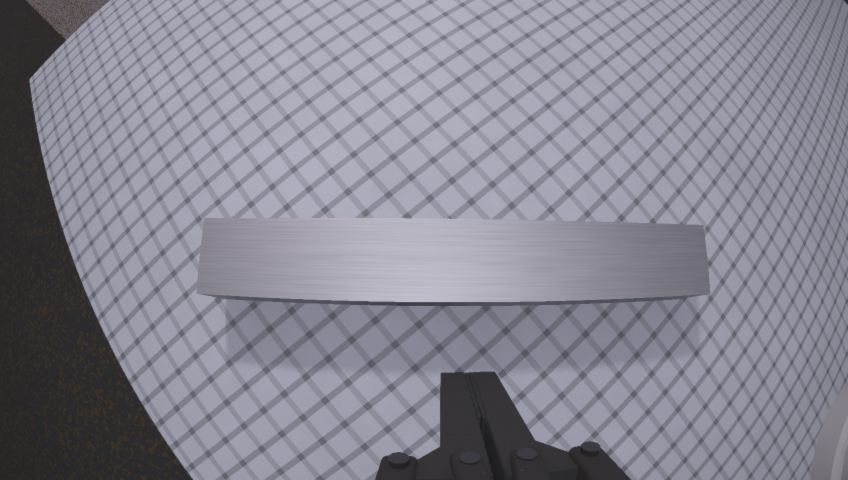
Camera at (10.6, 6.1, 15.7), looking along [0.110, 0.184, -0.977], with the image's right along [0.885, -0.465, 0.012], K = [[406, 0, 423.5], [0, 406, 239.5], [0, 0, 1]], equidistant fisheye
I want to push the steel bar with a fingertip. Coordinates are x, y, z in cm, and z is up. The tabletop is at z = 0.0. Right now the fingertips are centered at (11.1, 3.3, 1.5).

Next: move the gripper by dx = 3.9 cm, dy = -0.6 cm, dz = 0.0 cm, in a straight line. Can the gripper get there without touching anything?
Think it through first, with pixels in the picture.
Path of the gripper's tip: (467, 389) to (569, 350)
Height above the table: 1.5 cm to 1.5 cm
Nothing is in the way.
Answer: Yes.

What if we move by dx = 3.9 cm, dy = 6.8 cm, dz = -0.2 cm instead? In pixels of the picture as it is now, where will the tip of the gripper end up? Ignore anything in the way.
(470, 177)

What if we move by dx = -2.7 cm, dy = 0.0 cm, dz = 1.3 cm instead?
(397, 433)
